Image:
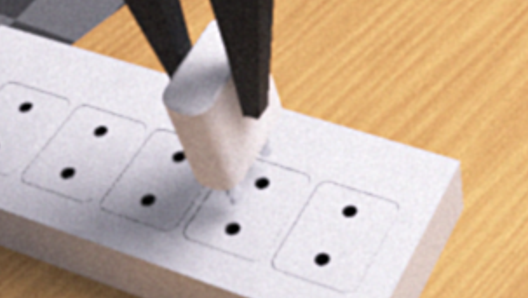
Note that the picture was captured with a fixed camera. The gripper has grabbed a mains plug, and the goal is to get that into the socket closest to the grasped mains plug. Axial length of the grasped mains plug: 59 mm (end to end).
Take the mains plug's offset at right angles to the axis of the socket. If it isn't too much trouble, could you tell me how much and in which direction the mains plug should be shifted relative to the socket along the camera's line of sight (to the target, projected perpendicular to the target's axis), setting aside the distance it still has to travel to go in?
5 mm toward the camera

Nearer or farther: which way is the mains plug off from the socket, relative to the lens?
Farther

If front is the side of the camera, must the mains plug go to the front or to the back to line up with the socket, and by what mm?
To the front, 5 mm.

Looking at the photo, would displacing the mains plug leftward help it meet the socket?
Yes

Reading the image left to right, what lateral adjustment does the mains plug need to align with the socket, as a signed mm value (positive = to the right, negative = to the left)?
-4 mm

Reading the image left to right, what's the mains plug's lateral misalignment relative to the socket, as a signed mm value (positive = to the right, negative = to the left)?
+4 mm

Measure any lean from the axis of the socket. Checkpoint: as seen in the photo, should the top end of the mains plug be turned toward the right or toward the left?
right

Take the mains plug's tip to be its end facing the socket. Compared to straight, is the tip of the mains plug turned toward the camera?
No

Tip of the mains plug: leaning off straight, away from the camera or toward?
Away

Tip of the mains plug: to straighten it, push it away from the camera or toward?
Toward
